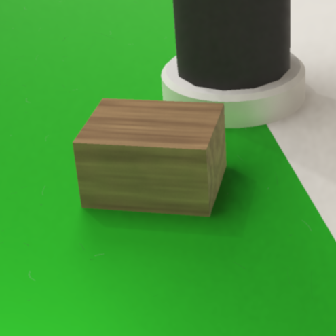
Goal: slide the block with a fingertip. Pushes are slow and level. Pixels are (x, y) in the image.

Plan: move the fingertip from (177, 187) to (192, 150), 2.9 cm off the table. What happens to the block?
It slides, and turns counterclockwise by about 25° (seen from above).
